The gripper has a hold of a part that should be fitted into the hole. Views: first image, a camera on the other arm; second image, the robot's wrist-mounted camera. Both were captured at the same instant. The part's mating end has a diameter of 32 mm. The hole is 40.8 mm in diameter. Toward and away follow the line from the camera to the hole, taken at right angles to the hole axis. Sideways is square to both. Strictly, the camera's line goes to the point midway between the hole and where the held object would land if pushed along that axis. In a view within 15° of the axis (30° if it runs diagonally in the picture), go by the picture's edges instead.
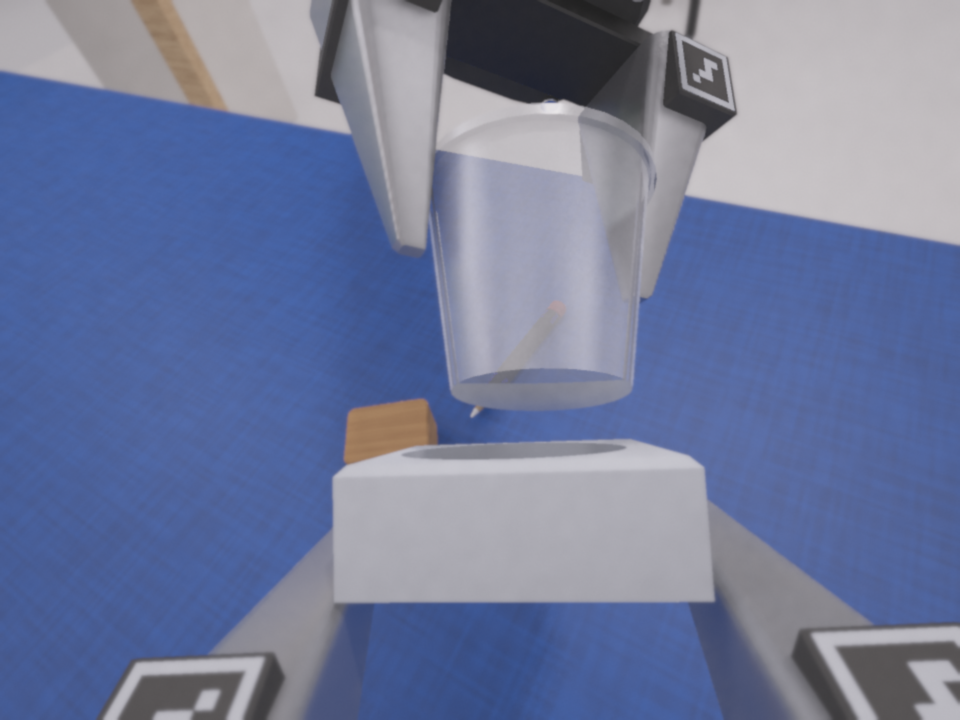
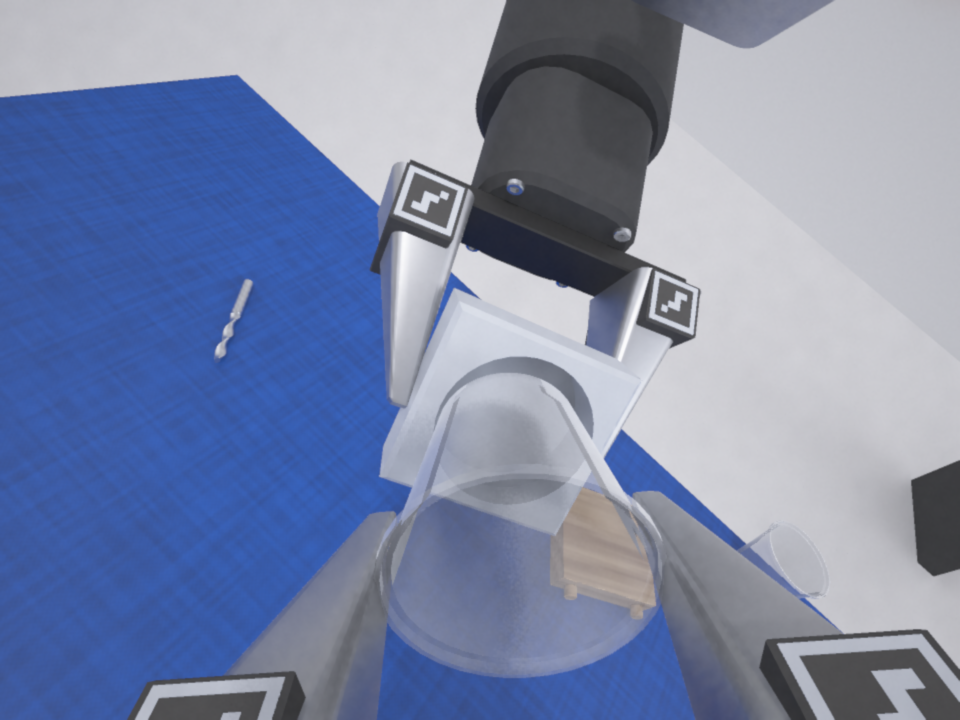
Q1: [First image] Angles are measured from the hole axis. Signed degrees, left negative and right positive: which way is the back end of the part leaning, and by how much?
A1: +2°
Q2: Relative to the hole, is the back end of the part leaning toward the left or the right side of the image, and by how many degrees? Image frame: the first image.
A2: Toward the right side, 2 degrees
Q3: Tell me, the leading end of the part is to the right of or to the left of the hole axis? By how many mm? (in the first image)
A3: right, 5 mm
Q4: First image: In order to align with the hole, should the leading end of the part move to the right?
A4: no
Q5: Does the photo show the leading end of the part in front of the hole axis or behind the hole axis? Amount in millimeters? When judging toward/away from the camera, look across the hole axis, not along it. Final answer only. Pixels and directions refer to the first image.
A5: in front, 3 mm
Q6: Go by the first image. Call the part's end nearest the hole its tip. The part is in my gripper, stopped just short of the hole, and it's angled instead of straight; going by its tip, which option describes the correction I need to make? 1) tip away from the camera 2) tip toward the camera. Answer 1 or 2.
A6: 1
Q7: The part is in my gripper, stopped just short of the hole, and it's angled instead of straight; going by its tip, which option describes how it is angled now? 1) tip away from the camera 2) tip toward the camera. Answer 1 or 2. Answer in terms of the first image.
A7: 2
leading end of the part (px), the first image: (540, 392)
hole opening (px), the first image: (512, 449)
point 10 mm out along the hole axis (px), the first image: (510, 395)
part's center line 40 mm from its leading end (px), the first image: (534, 199)
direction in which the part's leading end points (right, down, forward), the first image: [-0.01, 0.96, -0.29]
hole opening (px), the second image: (514, 433)
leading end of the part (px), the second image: (506, 433)
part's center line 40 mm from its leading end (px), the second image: (519, 577)
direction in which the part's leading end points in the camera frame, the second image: [-0.01, -0.46, 0.89]
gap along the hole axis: 10 mm
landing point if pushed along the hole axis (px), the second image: (500, 415)
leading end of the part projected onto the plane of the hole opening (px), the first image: (542, 449)
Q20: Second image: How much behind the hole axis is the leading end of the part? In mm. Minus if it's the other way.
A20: -6
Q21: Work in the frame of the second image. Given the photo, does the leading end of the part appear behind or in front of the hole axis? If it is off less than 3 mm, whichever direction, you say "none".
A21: in front
